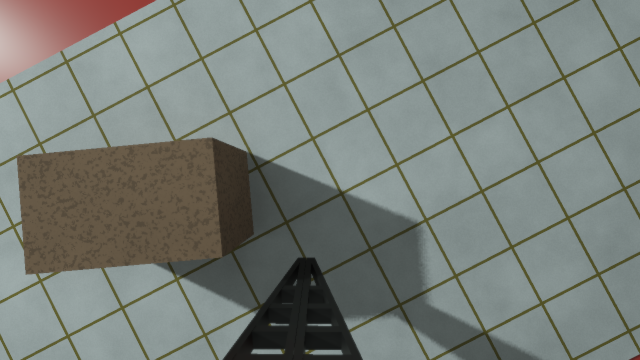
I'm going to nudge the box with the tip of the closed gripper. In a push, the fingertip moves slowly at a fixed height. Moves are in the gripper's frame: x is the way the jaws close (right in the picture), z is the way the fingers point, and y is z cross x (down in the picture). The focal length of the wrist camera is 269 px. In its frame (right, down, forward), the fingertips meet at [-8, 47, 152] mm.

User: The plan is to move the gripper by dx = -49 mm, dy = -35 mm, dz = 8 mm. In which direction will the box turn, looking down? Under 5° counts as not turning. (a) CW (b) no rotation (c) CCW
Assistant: c

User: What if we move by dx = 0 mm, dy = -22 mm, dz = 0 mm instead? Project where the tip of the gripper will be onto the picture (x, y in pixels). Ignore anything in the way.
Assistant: [305, 226]

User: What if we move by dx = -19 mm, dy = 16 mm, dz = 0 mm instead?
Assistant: [273, 287]

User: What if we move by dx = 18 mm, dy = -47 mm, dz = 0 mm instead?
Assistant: [339, 181]

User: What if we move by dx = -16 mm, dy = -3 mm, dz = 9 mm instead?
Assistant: [281, 251]
